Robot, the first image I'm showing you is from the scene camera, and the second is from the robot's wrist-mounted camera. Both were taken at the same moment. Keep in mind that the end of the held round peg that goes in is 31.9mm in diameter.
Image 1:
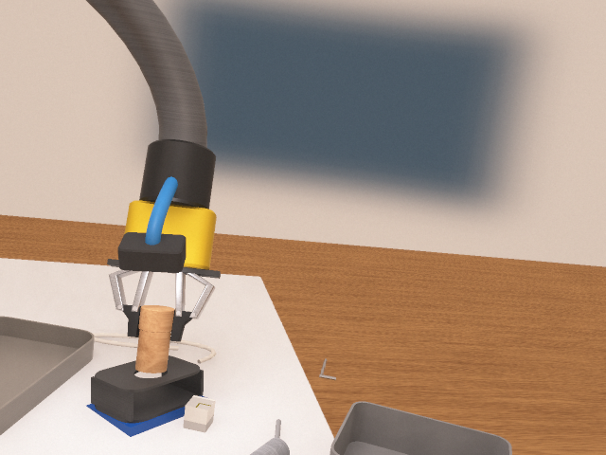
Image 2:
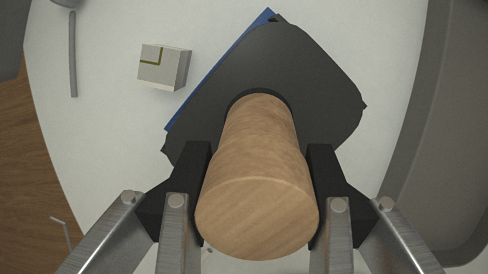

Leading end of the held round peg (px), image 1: (151, 369)
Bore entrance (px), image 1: (150, 372)
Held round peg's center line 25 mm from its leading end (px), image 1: (153, 345)
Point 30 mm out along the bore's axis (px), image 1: (151, 344)
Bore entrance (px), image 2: (258, 121)
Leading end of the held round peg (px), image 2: (259, 124)
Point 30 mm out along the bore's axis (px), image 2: (265, 148)
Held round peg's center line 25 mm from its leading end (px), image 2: (258, 152)
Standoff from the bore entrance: 3.6 mm
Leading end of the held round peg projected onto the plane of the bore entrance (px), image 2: (258, 122)
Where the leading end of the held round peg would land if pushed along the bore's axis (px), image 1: (151, 372)
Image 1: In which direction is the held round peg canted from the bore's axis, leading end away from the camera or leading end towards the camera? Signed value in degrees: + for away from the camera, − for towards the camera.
-4
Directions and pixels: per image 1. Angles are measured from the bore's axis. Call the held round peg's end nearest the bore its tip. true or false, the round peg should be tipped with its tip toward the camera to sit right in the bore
false
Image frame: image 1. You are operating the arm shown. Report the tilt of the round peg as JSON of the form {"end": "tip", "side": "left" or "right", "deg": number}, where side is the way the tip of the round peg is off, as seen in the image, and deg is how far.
{"end": "tip", "side": "left", "deg": 6}
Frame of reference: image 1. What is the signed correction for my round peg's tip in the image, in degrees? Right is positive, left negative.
6°
